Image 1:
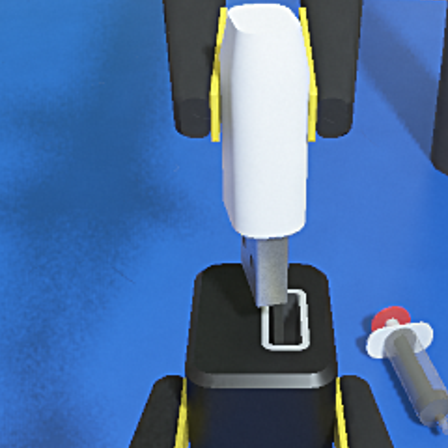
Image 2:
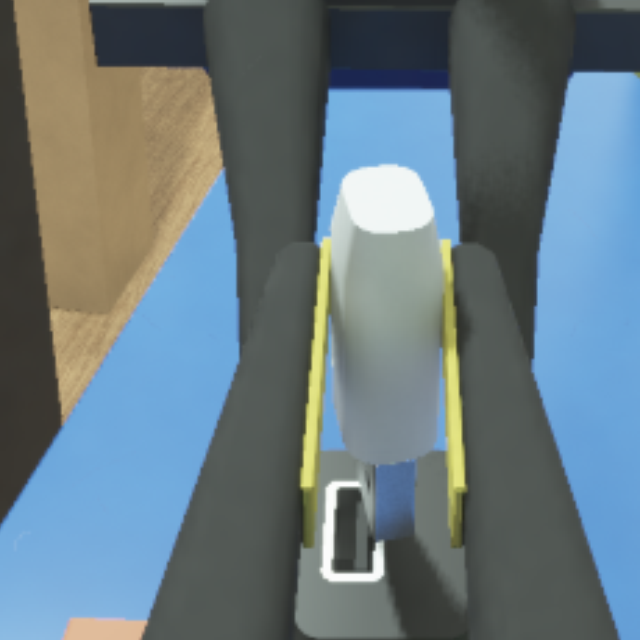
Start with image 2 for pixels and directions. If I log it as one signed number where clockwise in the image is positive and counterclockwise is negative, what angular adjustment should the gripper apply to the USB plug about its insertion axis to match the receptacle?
12°
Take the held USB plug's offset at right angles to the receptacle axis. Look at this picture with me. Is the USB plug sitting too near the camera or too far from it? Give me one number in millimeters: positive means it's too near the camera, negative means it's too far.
+1.1 mm
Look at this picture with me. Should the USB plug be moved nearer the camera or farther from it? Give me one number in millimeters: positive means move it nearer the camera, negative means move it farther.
-1.1 mm
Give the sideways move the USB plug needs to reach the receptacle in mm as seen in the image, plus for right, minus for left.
-3.2 mm
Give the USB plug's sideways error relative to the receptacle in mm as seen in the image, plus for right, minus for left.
+3.2 mm
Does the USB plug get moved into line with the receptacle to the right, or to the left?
left
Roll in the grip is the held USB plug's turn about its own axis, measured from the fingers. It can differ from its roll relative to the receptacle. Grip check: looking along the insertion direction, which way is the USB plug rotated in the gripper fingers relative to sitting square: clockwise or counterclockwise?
Counterclockwise
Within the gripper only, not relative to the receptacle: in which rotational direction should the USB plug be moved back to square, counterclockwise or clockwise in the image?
Clockwise
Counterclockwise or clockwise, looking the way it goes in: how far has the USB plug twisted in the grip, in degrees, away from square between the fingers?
counterclockwise, 12 degrees
